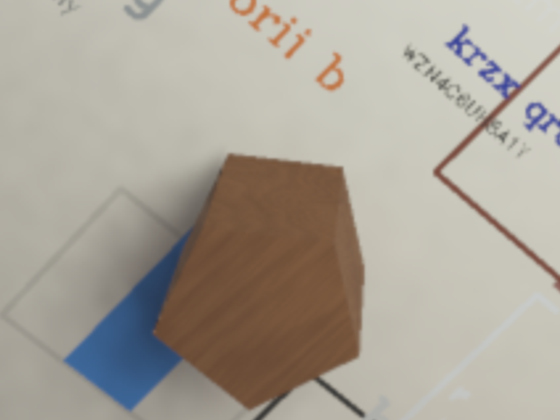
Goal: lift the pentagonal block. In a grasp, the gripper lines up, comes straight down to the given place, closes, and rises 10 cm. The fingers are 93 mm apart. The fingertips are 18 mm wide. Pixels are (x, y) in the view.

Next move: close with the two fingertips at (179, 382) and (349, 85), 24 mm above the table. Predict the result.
It's held firmly, and lifts cleanly.
